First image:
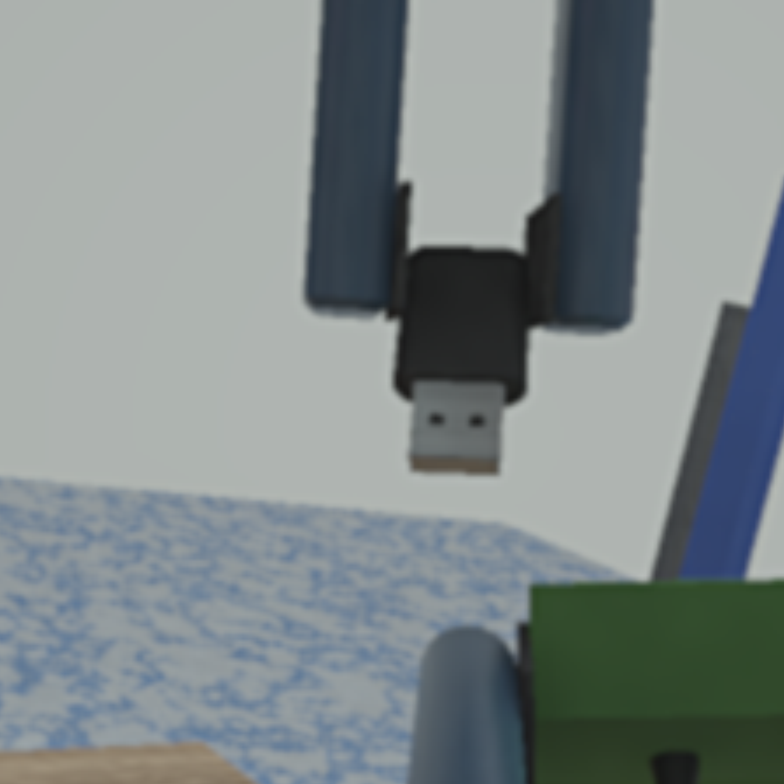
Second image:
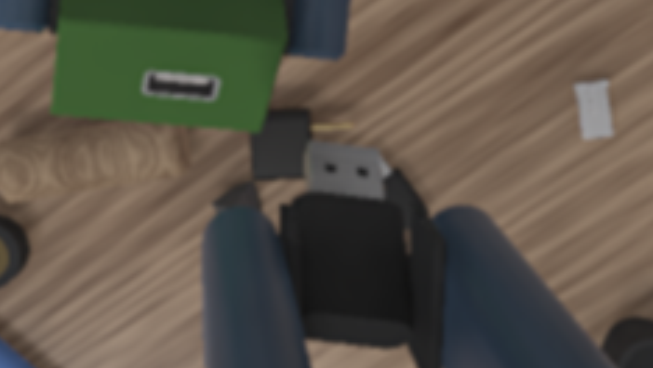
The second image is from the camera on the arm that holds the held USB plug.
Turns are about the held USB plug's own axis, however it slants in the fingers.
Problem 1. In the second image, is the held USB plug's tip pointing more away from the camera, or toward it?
Away

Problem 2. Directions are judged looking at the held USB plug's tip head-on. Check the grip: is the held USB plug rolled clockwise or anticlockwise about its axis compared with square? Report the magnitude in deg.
Anticlockwise, 8°

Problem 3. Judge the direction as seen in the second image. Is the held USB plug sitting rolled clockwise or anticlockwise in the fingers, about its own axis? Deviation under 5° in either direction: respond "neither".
Clockwise
